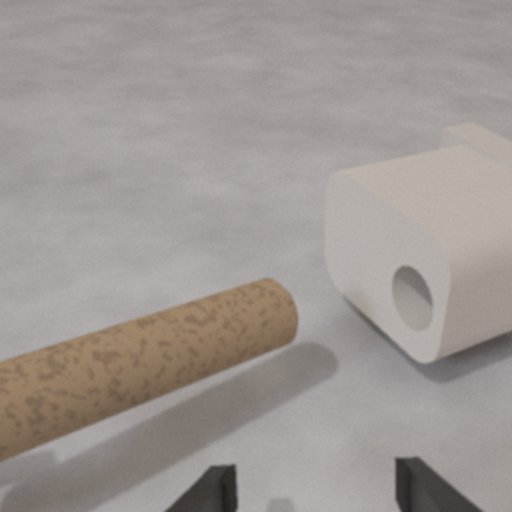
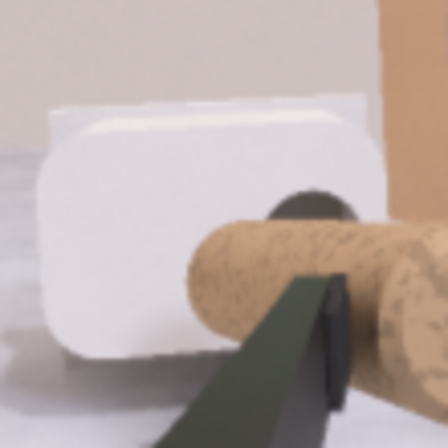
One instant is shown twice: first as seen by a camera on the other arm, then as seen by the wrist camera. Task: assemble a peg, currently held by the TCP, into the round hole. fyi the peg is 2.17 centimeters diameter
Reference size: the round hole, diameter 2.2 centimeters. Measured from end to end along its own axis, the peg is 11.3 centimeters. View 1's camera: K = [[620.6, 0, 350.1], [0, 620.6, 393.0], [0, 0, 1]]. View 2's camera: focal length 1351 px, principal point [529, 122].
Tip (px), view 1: [279, 310]
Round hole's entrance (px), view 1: [411, 298]
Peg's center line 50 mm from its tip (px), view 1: [131, 364]
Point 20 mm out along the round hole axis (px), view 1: [360, 316]
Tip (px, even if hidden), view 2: [244, 279]
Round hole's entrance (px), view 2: [312, 241]
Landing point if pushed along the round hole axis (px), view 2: [240, 248]
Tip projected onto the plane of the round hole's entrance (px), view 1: [385, 277]
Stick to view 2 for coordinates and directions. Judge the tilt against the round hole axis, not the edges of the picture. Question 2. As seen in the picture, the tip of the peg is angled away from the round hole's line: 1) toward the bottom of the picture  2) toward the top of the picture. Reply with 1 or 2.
1
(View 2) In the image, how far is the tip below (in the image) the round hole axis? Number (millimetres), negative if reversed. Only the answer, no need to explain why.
0.9
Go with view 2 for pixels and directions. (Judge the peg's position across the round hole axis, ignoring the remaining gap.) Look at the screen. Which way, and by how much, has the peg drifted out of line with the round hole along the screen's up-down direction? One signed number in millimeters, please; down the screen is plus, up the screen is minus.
+0.9 mm
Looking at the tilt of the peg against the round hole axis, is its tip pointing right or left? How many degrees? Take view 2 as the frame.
Left, 11°
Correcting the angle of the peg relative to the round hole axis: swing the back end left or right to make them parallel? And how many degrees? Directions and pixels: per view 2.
Left, 11°
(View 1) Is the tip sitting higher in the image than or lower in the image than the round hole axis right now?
Higher
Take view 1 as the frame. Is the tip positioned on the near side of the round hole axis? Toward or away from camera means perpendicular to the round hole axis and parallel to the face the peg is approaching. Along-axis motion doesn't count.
No
